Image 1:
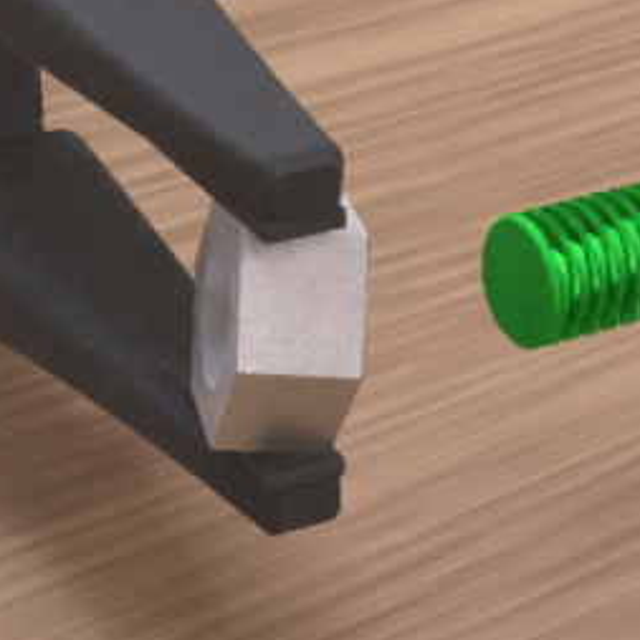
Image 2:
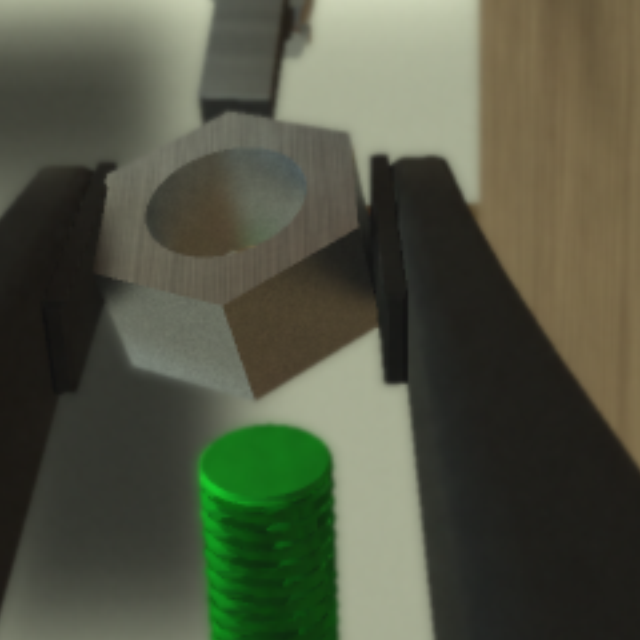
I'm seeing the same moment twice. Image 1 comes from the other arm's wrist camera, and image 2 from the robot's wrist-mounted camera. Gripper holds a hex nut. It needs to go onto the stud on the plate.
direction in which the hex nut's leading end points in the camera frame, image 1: [0.98, 0.02, 0.22]
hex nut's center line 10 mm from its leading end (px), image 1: (247, 314)
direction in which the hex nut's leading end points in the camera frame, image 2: [0.18, 0.75, 0.64]
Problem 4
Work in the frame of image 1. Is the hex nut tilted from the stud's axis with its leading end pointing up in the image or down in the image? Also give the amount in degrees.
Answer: 16.8 degrees down
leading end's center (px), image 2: (256, 296)
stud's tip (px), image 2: (265, 458)
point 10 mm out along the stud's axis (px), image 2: (261, 382)
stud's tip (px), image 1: (515, 283)
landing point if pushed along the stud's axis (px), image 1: (504, 277)
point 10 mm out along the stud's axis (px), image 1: (439, 303)
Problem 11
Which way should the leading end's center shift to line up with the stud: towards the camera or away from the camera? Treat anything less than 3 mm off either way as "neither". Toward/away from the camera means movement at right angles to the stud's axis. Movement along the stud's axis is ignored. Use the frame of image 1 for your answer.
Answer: neither
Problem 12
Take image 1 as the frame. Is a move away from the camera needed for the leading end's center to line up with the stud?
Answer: no
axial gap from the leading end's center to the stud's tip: 21.8 mm
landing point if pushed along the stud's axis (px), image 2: (266, 470)
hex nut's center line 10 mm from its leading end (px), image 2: (234, 226)
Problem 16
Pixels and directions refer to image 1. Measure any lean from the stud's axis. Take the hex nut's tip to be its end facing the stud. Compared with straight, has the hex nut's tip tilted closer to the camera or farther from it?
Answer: Closer to the camera.
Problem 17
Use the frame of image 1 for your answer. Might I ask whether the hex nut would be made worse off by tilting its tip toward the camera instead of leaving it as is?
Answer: Yes
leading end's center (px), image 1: (336, 319)
